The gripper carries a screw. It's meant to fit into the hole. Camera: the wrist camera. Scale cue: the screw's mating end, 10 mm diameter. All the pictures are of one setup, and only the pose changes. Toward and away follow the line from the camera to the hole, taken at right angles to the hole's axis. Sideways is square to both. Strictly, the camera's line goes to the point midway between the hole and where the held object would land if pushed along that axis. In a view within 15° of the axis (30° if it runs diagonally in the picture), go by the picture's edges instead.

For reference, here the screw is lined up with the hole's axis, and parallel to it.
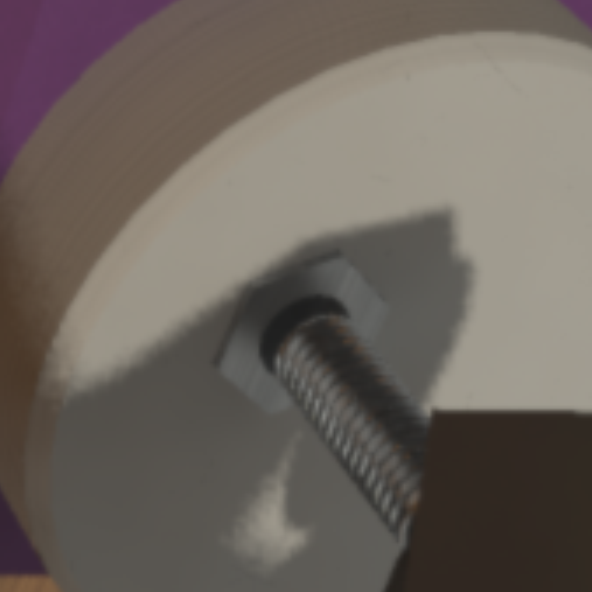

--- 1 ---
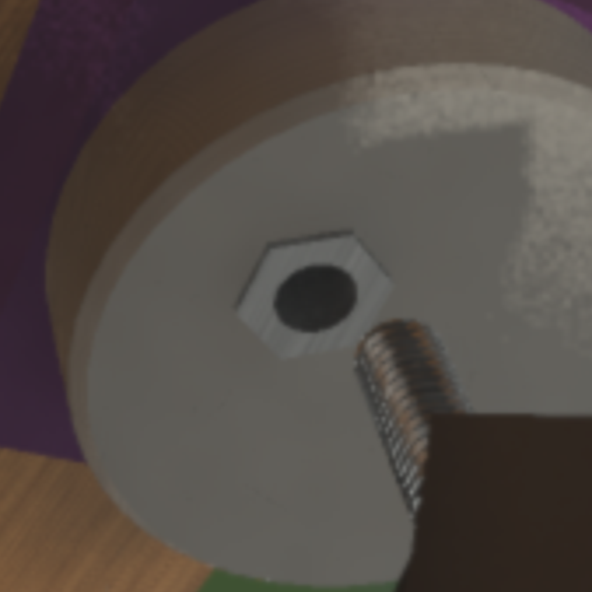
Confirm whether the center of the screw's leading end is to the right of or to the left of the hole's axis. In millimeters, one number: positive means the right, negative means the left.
6.4
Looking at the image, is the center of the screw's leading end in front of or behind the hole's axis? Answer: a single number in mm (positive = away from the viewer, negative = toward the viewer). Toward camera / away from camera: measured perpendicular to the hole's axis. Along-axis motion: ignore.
-12.1
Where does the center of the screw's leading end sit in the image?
(397, 354)
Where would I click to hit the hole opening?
(316, 299)

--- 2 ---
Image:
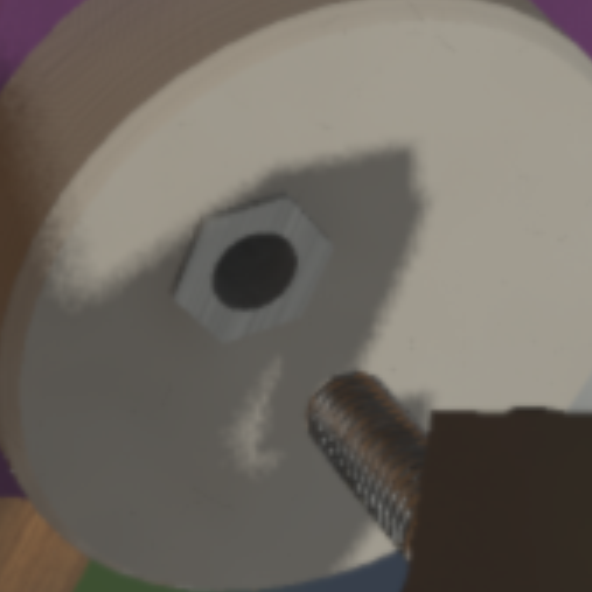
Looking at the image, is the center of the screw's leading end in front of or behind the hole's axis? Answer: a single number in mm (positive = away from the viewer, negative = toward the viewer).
2.1
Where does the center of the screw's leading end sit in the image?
(346, 410)
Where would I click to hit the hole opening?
(255, 272)

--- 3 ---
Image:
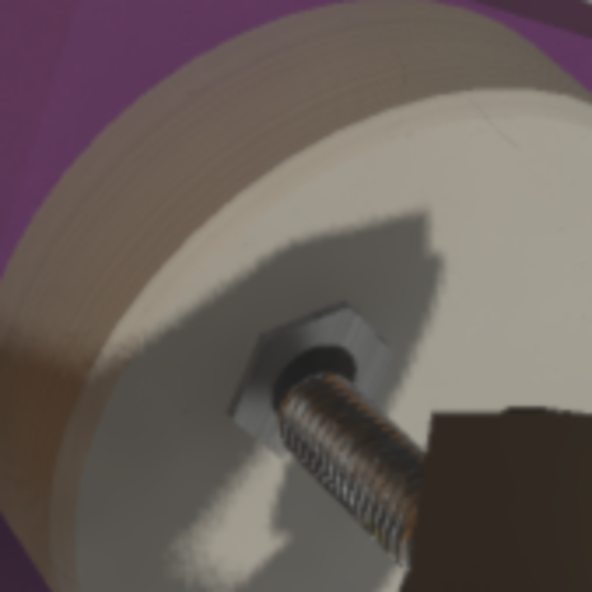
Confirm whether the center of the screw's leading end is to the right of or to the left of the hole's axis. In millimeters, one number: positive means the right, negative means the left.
-1.7
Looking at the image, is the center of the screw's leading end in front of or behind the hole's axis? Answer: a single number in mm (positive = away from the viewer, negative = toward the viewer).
-0.8
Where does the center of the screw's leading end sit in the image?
(317, 413)
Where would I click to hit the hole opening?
(314, 385)

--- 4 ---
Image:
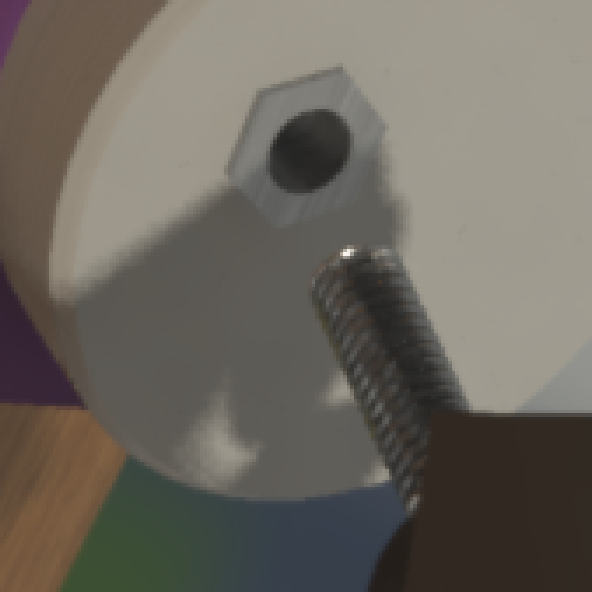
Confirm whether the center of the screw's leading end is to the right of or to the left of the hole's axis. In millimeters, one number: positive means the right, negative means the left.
-4.8
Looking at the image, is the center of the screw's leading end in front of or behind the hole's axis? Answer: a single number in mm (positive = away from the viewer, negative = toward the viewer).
-8.4
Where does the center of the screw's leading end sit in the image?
(353, 275)
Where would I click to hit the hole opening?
(310, 152)

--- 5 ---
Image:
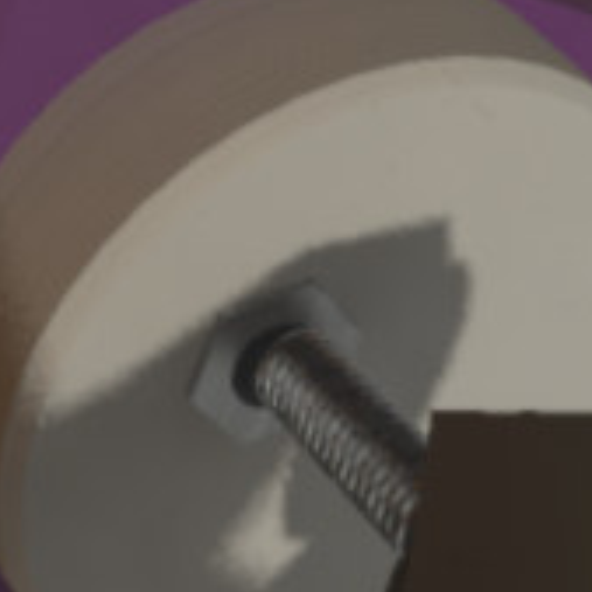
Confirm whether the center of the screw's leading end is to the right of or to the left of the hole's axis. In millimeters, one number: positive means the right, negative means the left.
1.4
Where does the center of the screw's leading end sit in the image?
(295, 367)
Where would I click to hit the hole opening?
(277, 366)

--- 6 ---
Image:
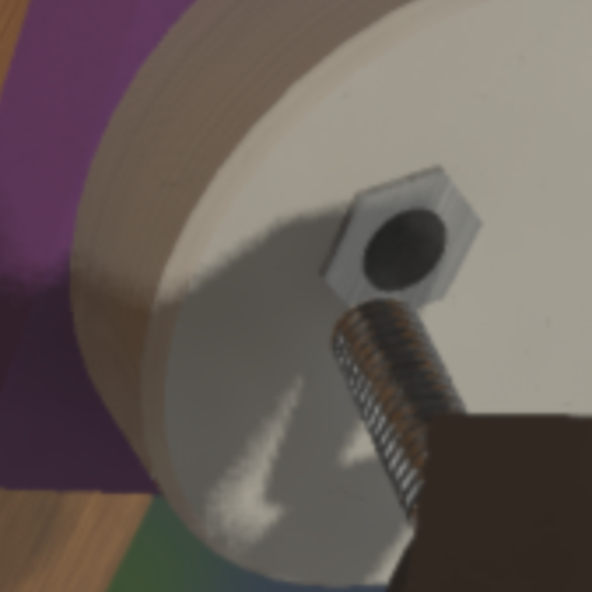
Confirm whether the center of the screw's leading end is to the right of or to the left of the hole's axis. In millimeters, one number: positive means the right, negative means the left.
-7.9
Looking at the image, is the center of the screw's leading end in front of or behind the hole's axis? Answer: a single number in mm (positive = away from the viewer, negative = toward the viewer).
-4.1
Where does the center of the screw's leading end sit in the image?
(374, 331)
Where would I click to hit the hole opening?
(405, 250)

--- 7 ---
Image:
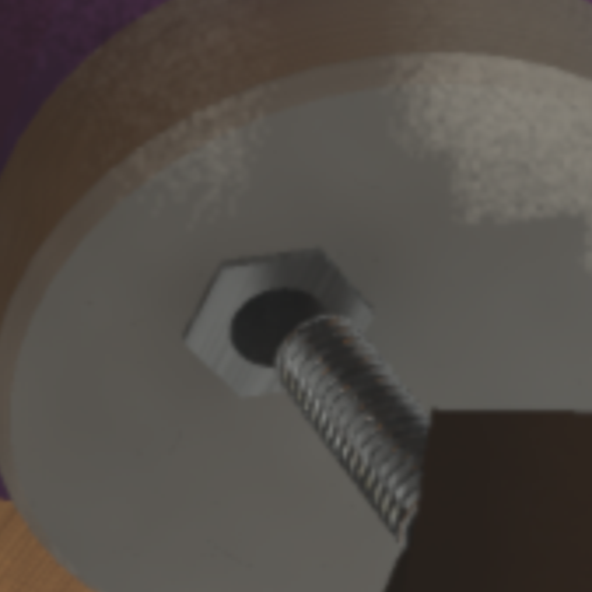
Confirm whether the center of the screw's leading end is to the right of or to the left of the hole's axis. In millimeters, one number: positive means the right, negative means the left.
3.0
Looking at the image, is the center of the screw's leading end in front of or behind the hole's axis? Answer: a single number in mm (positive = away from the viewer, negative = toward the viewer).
0.9
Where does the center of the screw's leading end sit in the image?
(316, 352)
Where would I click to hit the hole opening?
(280, 328)
